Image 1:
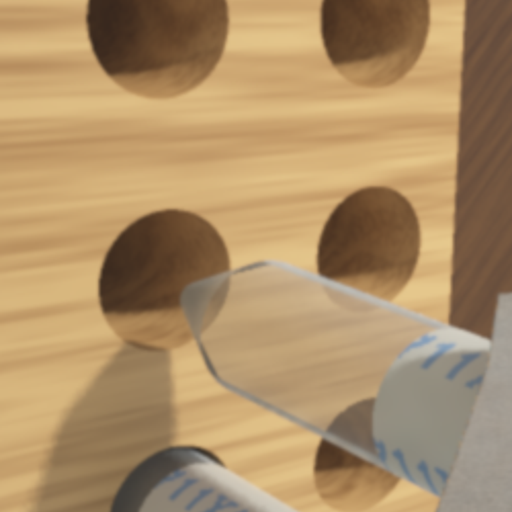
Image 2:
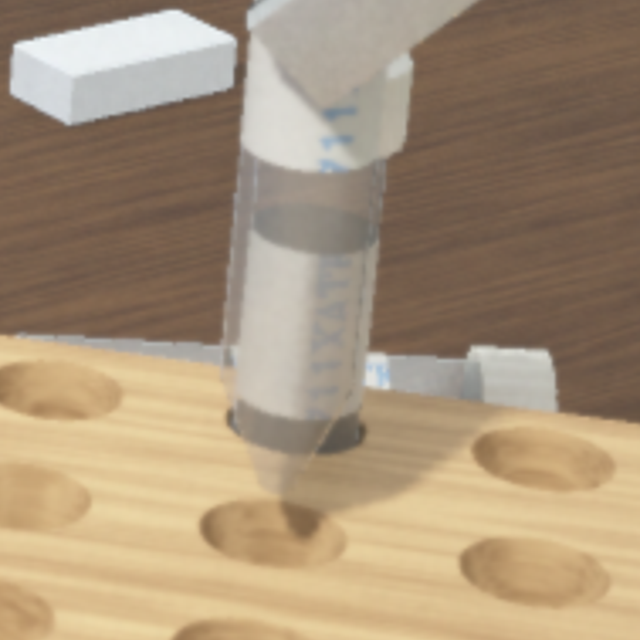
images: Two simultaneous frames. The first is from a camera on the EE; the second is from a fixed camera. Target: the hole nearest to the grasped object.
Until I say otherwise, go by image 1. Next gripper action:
It's lined up and straight, so guide it straight in.
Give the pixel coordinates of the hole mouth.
(167, 281)
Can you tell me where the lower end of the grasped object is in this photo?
(194, 298)
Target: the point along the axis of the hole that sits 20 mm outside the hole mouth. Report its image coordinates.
(271, 330)
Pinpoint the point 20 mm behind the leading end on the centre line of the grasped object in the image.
(303, 346)
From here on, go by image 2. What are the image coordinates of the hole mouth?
(273, 533)
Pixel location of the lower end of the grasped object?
(276, 486)
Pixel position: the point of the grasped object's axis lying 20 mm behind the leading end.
(292, 319)
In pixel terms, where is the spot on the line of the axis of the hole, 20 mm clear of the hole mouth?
(289, 365)
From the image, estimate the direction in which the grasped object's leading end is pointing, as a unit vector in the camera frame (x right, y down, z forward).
[-0.04, 0.95, 0.31]
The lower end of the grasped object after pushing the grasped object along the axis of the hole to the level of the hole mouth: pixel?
(271, 530)
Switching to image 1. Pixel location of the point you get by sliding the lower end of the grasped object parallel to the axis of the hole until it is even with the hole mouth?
(168, 286)
